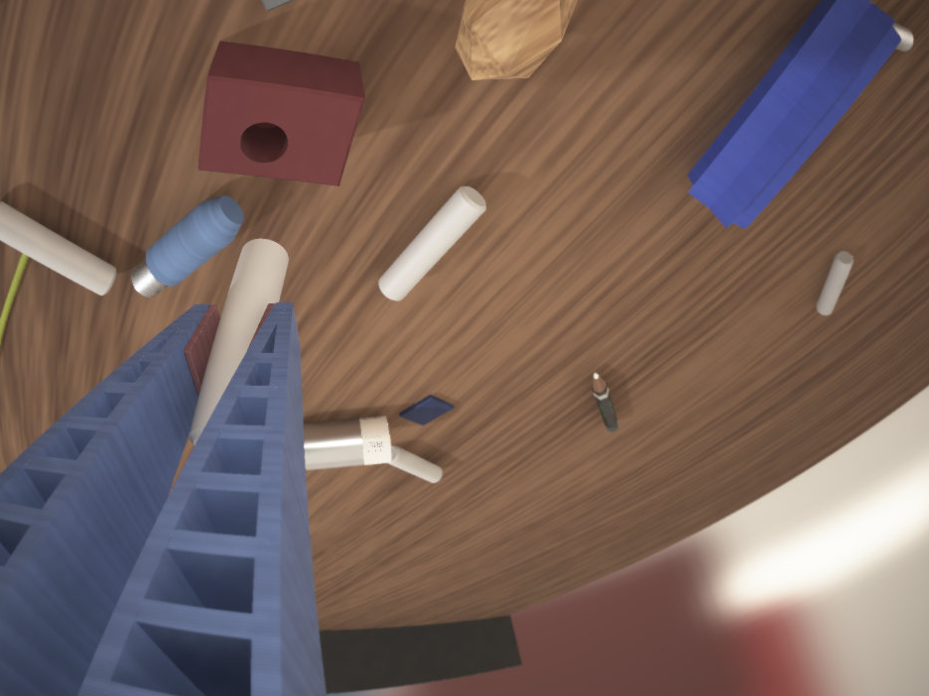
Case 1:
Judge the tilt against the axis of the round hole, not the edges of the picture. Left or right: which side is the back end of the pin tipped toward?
Left

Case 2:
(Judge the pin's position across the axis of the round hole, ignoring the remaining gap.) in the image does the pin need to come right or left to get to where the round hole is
left

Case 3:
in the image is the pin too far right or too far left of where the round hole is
too far right

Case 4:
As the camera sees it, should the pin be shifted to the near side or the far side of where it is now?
the near side
